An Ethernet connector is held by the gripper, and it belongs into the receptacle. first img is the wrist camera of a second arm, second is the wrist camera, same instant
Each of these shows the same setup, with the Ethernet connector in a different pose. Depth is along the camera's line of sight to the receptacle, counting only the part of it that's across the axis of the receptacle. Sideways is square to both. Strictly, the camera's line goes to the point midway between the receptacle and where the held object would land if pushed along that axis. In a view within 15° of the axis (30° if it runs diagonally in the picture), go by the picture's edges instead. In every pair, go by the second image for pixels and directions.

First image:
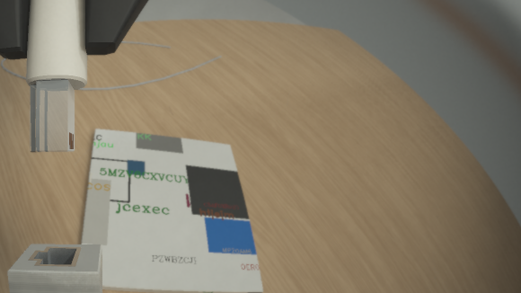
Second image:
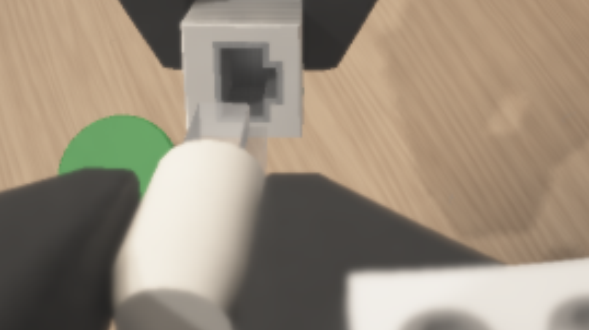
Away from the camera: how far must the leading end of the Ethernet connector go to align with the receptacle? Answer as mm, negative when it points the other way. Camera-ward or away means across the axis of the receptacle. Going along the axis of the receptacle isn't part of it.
0.0
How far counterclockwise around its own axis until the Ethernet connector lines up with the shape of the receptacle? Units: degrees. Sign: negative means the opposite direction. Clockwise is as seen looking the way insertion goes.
0
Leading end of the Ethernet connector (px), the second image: (225, 142)

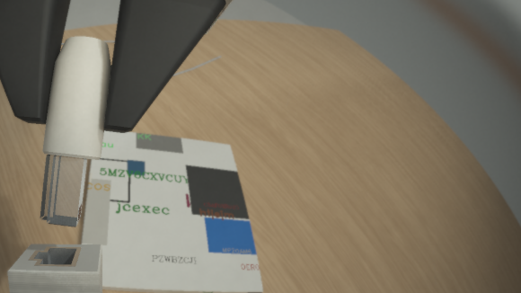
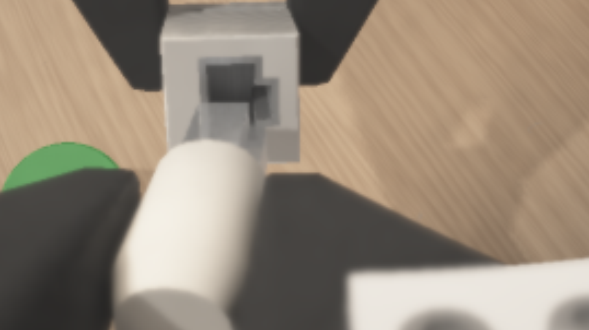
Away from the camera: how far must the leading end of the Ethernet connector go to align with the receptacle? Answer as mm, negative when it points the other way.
-2.7
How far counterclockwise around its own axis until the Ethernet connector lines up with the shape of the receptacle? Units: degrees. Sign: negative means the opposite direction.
-1
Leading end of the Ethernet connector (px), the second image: (225, 142)

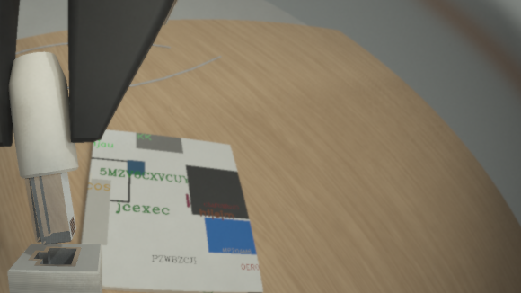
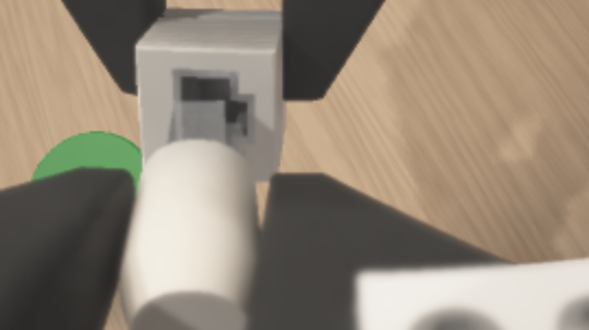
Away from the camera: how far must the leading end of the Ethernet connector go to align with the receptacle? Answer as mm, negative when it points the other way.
-1.6
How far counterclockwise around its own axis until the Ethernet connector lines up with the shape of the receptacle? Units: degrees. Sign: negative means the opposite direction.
-1
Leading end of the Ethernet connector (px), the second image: (201, 140)

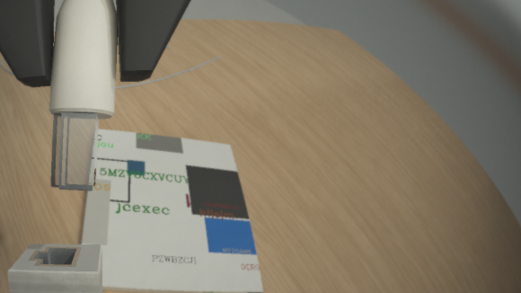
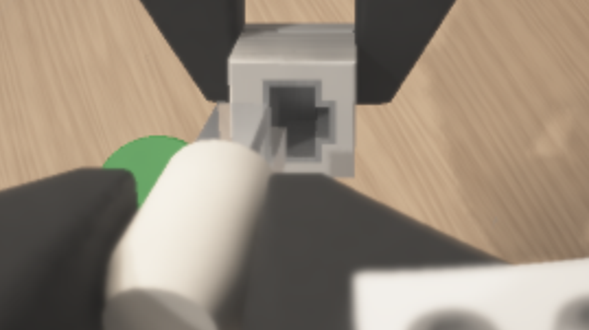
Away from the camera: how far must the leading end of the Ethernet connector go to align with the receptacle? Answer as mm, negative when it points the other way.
2.5
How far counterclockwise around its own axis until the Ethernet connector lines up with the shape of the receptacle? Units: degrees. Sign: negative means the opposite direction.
0
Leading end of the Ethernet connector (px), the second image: (244, 142)
